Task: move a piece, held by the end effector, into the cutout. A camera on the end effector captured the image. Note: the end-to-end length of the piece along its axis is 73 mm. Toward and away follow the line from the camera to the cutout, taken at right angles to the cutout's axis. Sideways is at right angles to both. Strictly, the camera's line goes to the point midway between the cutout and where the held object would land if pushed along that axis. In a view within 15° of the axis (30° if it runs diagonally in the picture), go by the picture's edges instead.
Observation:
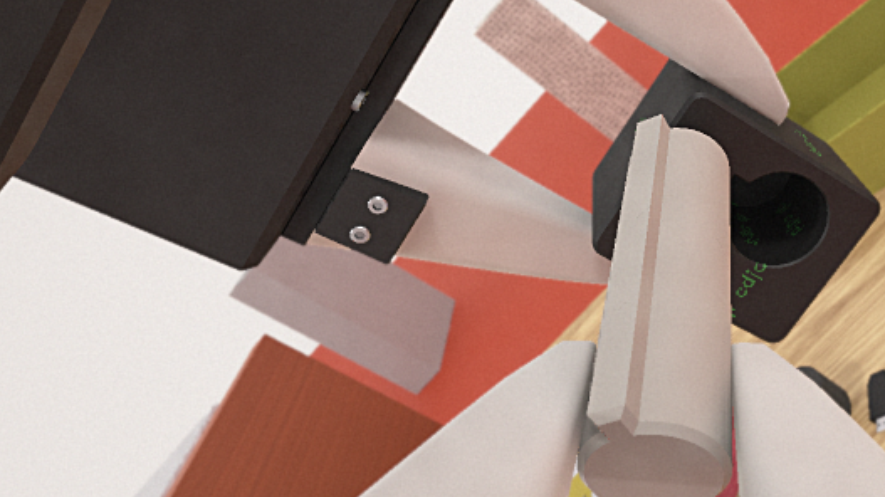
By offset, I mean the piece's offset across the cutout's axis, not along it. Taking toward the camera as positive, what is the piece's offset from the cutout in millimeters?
25 mm
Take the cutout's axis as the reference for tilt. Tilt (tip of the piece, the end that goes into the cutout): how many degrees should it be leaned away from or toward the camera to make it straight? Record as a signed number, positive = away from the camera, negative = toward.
11°
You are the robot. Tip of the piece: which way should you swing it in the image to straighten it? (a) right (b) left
b
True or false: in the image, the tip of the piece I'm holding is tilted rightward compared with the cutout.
True
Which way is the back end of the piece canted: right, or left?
It's canted left.
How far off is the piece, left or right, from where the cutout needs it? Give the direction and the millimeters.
16 mm left
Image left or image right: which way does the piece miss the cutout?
Image left
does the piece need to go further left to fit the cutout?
no
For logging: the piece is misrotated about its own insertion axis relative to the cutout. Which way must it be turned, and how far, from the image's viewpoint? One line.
counterclockwise 31 degrees
